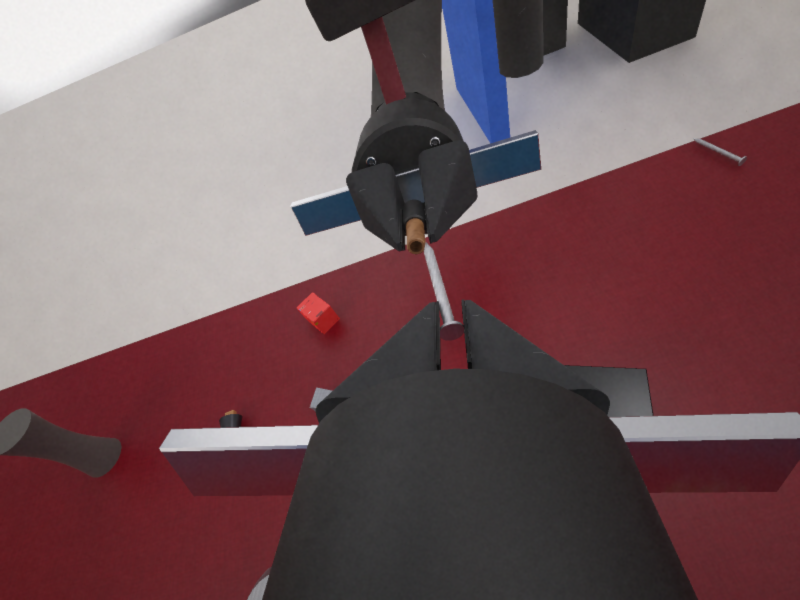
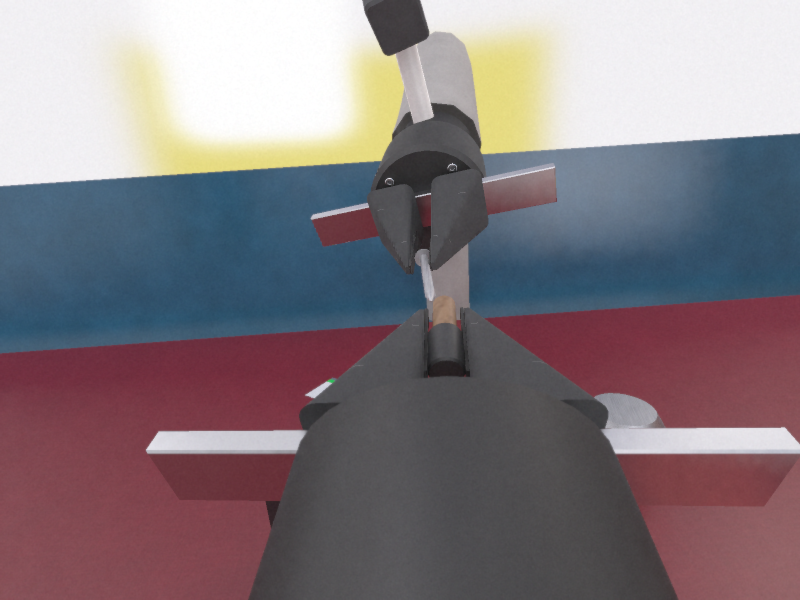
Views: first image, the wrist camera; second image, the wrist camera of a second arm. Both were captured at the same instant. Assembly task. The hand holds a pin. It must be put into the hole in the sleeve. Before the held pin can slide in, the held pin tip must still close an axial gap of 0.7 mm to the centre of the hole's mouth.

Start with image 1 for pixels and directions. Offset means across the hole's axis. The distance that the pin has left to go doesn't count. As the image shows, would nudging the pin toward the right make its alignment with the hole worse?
Yes

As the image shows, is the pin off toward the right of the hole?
Yes

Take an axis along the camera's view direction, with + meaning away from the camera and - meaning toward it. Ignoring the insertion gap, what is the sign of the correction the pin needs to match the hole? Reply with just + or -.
+

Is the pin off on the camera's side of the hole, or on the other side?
the camera's side

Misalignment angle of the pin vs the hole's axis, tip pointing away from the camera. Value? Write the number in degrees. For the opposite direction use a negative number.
-7

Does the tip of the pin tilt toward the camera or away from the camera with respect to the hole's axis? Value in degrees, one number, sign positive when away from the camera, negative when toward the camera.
-7
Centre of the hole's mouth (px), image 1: (416, 246)
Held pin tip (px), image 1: (426, 243)
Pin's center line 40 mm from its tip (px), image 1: (446, 314)
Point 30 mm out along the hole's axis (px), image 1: (419, 290)
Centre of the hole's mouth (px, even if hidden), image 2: (443, 304)
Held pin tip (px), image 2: (431, 301)
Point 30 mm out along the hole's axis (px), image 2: (442, 263)
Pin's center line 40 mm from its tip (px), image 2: (424, 263)
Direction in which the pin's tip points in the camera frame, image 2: [0.01, 0.41, -0.91]
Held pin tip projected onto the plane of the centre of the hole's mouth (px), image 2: (431, 302)
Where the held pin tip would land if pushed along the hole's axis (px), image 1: (426, 242)
